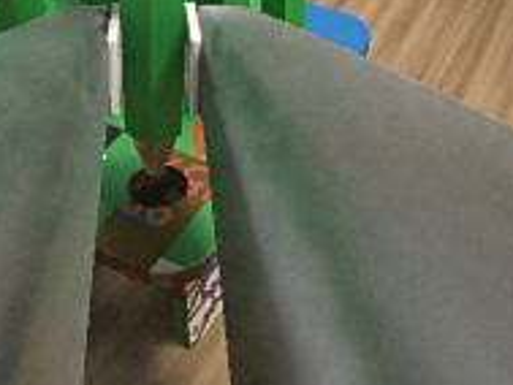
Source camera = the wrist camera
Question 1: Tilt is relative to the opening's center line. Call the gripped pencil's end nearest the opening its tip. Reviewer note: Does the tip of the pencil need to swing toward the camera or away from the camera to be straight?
The tip needs to swing 5° toward the camera.
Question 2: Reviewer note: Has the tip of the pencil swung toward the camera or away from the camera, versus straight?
The tip has swung 5° away from the camera.
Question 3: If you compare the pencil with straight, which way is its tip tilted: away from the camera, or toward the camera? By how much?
Away from the camera, 5 degrees
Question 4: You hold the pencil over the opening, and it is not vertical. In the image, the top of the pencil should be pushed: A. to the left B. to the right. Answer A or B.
A
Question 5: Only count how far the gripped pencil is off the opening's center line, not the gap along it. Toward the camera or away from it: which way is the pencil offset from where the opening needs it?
Toward
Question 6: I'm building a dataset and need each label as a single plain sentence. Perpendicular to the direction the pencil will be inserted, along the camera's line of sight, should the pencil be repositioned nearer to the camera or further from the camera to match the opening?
It should be repositioned further from the camera.
